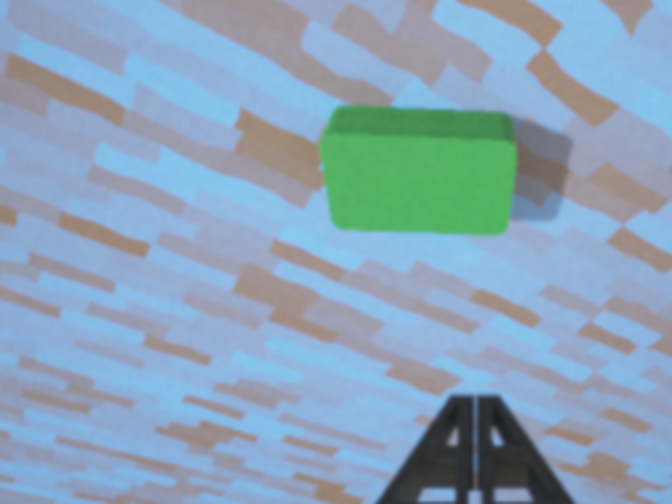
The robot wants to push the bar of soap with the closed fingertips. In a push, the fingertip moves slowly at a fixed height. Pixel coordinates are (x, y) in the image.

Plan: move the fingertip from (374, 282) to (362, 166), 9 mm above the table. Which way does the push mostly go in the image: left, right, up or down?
up

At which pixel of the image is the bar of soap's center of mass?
(421, 172)

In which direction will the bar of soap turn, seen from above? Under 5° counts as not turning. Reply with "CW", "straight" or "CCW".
CW
